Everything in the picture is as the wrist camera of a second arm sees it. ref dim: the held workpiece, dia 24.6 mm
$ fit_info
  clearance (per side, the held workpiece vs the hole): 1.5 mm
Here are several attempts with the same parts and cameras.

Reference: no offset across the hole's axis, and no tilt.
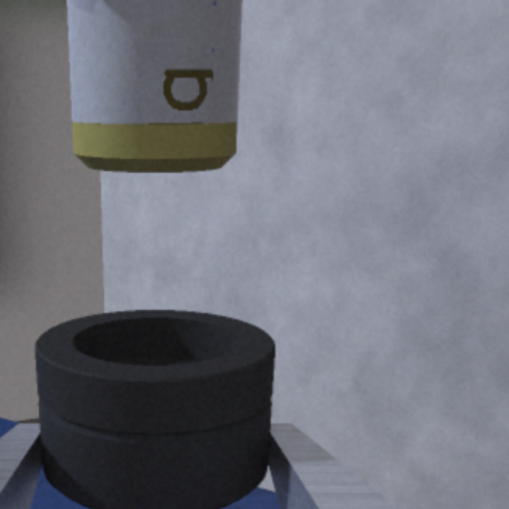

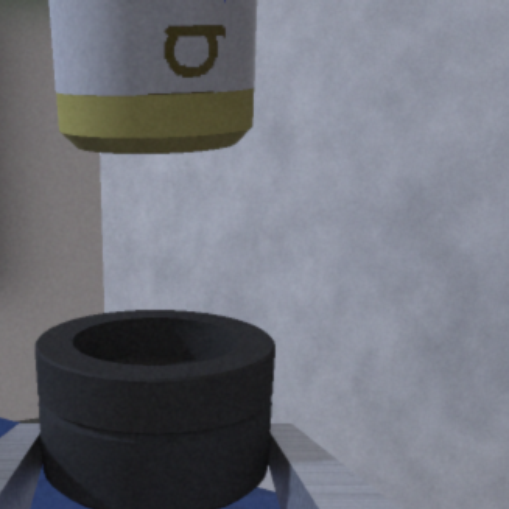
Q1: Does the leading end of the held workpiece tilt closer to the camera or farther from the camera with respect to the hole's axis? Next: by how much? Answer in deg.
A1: 3 degrees farther
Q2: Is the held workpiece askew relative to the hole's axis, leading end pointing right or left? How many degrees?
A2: 1 degree right

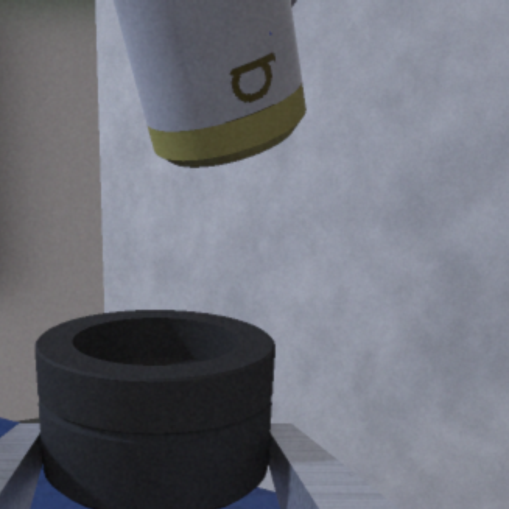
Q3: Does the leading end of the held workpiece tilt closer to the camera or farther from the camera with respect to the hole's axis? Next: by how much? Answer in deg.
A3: 14 degrees farther
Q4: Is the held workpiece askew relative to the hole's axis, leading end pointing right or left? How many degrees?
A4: 15 degrees right

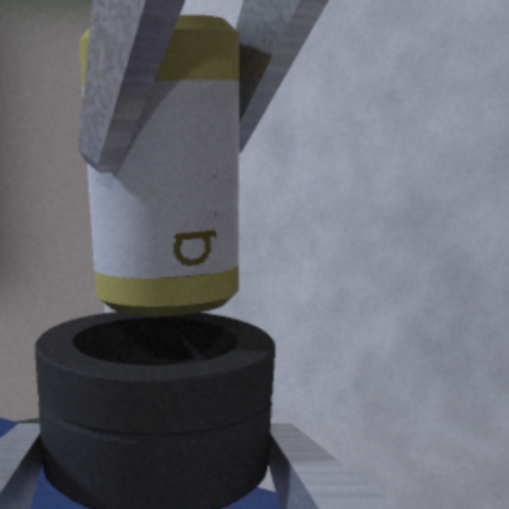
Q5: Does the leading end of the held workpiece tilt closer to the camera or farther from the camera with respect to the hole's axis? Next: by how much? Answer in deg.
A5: 2 degrees closer
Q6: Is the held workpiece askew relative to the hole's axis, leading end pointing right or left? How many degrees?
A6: 2 degrees right

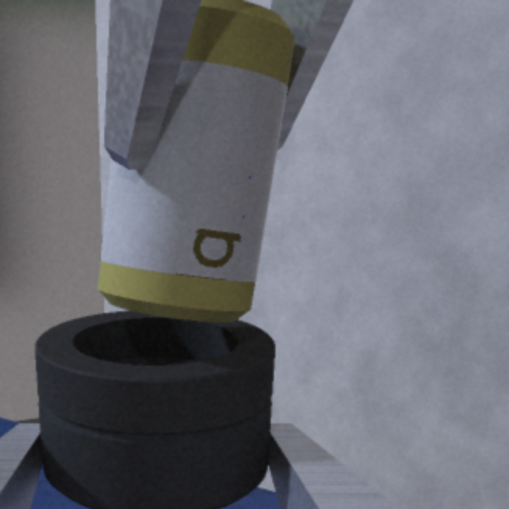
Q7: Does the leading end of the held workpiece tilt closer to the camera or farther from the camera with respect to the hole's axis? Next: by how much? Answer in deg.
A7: 8 degrees closer
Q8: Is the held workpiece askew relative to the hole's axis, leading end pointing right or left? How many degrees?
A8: 7 degrees left

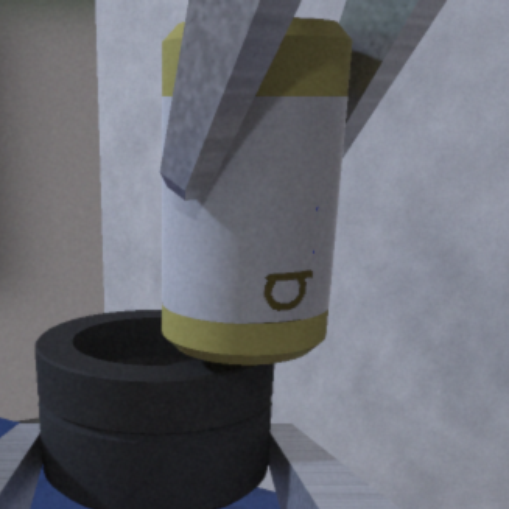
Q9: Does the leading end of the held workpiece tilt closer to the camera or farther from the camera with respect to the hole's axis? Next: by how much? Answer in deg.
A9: 0 degrees
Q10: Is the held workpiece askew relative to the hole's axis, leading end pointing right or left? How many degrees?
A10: 0 degrees

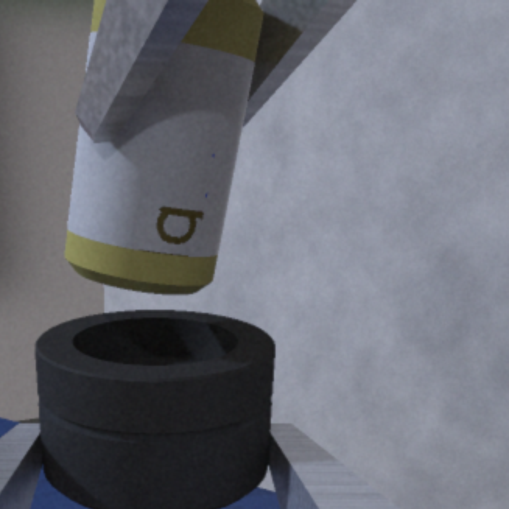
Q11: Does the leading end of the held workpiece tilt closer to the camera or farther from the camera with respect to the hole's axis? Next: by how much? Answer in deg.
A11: 2 degrees closer
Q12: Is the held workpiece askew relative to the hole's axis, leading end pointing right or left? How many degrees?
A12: 9 degrees left

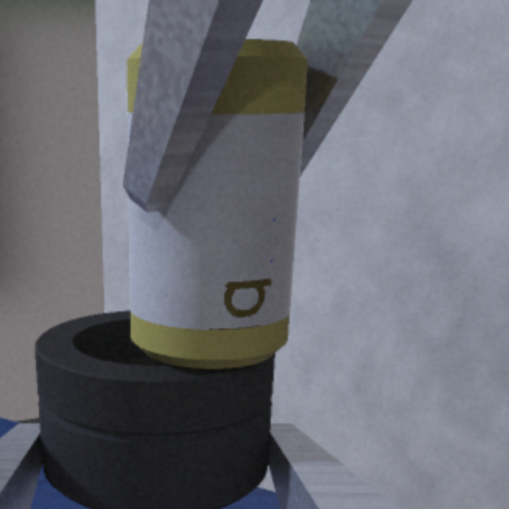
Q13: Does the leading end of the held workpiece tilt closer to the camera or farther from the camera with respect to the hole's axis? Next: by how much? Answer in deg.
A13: 0 degrees
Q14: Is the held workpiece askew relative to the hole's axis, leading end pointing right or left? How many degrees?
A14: 0 degrees
